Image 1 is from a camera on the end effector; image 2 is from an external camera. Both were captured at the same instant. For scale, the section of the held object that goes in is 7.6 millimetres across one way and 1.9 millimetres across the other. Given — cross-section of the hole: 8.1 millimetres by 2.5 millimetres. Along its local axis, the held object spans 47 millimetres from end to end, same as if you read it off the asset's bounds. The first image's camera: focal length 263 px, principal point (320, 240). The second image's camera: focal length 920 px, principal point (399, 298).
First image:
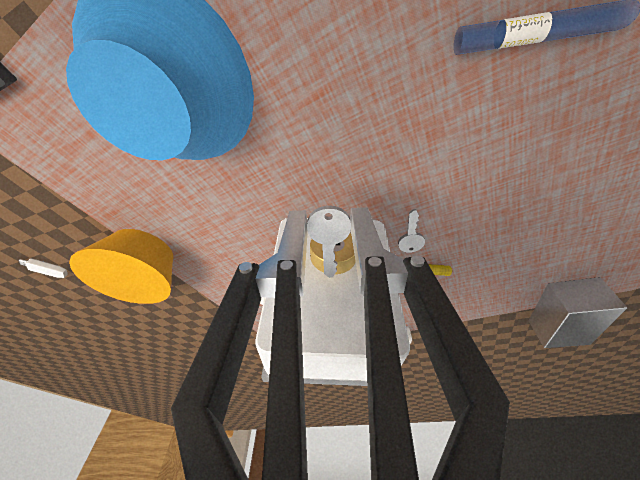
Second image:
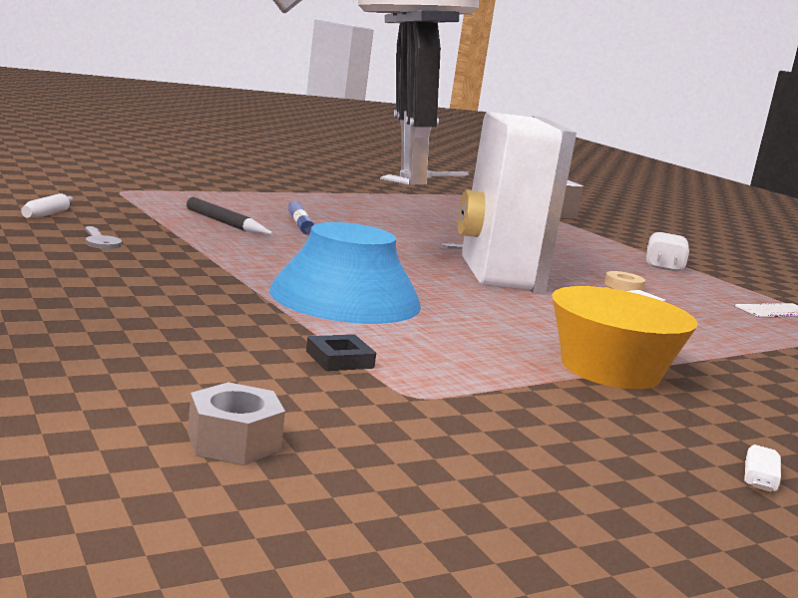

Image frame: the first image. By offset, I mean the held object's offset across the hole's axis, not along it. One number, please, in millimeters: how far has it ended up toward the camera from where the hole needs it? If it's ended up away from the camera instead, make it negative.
+28 mm
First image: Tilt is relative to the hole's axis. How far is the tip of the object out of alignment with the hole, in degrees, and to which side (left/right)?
4 degrees, right
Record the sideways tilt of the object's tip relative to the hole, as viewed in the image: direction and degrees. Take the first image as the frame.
Right, 4°
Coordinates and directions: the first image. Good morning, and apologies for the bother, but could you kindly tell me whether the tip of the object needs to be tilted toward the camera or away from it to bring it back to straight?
Away
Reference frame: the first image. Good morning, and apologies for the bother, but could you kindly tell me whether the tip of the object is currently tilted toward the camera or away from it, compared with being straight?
Toward
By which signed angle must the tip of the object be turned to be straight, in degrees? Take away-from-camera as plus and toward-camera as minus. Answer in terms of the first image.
+6°
